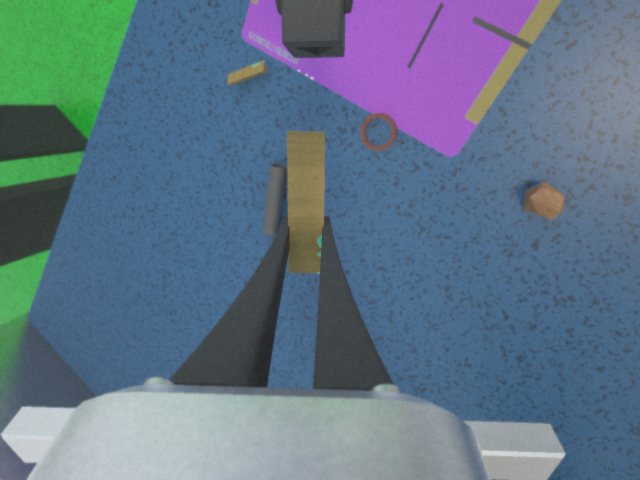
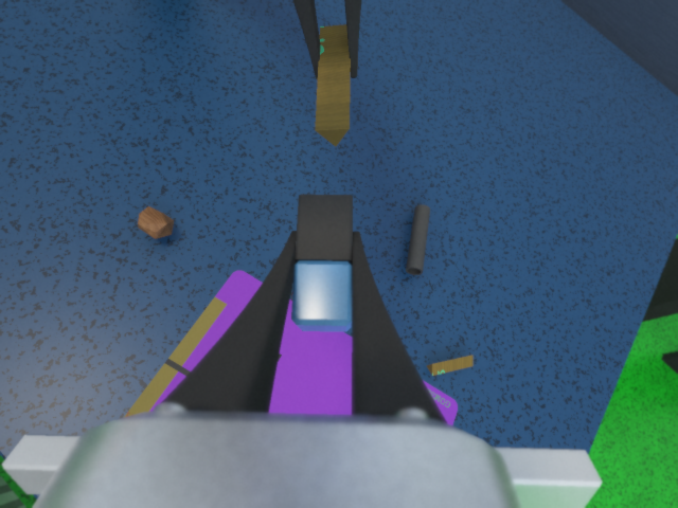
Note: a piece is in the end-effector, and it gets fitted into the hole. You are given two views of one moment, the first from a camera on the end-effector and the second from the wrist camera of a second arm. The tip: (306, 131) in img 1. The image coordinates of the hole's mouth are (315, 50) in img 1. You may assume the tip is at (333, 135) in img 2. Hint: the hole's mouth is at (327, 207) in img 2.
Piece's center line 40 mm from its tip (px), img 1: (306, 247)
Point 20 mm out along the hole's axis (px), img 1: (314, 114)
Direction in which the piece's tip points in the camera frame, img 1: [0.01, -0.97, -0.25]
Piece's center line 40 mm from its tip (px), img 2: (336, 49)
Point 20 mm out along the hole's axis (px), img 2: (328, 158)
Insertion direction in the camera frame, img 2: [-0.02, 0.95, -0.31]
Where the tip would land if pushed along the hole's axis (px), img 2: (331, 200)
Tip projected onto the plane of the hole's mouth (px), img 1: (307, 45)
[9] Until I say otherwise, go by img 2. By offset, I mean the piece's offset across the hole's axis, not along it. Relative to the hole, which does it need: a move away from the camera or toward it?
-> away
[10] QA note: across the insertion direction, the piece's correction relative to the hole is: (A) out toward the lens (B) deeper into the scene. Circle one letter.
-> B
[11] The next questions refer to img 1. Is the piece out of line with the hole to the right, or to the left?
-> left
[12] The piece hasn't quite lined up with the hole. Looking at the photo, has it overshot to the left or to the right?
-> It has overshot to the left.
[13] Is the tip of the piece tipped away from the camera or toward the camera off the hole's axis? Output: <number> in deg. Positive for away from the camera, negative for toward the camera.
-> 0
